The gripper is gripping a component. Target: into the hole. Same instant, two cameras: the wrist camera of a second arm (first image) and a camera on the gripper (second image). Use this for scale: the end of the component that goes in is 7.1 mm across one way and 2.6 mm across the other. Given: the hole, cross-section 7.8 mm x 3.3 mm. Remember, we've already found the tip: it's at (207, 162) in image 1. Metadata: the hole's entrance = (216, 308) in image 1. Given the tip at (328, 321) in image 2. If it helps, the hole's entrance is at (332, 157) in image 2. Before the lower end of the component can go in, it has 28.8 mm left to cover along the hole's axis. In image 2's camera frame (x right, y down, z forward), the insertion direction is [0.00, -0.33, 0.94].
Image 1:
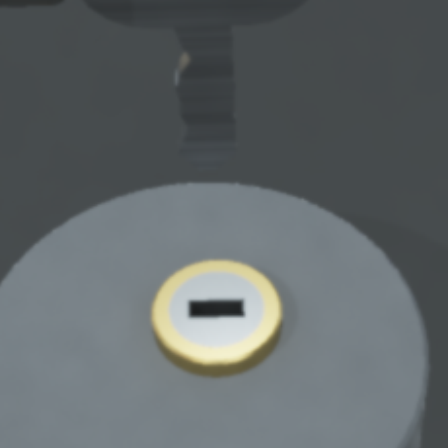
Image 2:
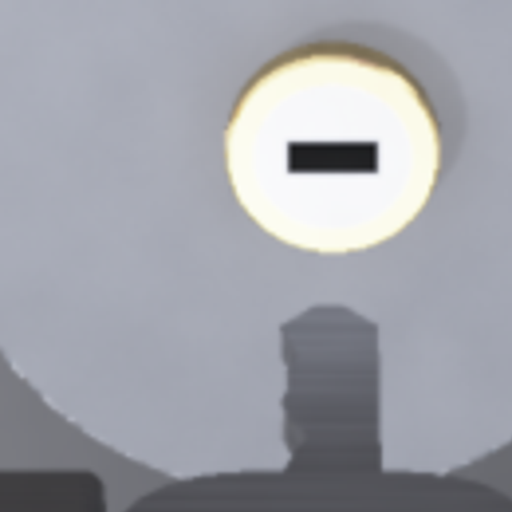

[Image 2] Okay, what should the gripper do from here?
It's lined up and straight, so push it straight in.
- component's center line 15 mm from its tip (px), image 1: (202, 71)
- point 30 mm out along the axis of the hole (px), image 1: (207, 157)
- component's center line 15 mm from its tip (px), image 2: (327, 429)
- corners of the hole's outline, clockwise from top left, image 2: (285, 139), (379, 139), (379, 175), (285, 175)
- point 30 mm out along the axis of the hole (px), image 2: (328, 333)
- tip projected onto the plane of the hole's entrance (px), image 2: (332, 154)
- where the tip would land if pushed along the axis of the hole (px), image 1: (216, 307)
